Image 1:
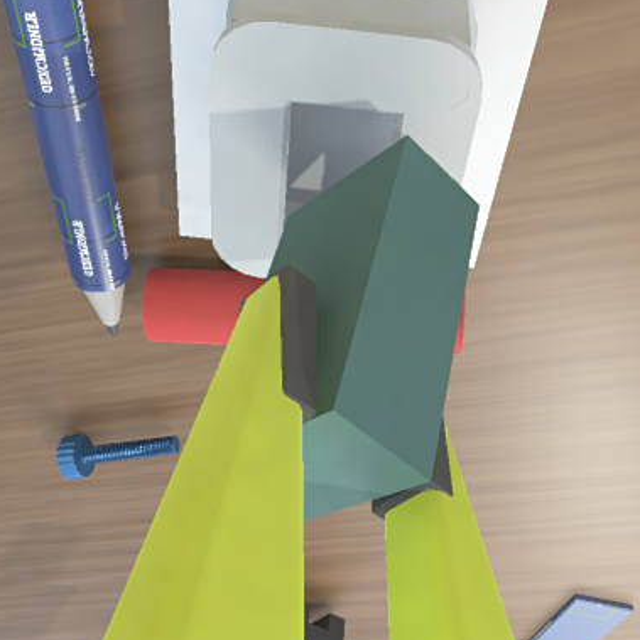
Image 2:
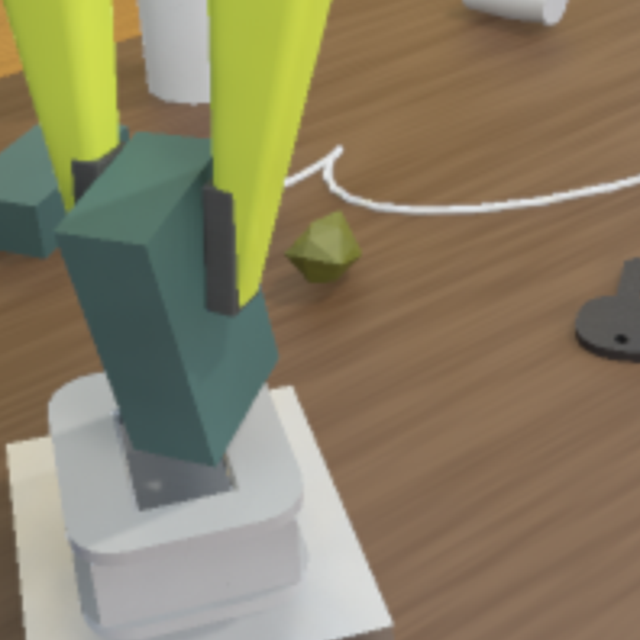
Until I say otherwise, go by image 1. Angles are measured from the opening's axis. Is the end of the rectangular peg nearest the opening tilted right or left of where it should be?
right
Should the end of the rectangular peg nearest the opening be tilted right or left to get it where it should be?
left
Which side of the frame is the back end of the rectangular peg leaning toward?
Left
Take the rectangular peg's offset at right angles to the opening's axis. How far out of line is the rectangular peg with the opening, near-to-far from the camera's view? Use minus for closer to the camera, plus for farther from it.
-1.1 mm
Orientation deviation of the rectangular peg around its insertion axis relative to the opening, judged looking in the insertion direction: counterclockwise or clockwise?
clockwise
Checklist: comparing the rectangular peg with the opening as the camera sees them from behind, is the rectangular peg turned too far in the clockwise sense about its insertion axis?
Yes
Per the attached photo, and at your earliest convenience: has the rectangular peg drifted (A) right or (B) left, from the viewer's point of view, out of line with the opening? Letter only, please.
A
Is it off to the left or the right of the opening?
right
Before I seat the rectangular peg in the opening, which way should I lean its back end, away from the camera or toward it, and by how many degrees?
Toward the camera, by 5 degrees.
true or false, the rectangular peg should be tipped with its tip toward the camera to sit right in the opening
false
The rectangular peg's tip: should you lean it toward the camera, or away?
away
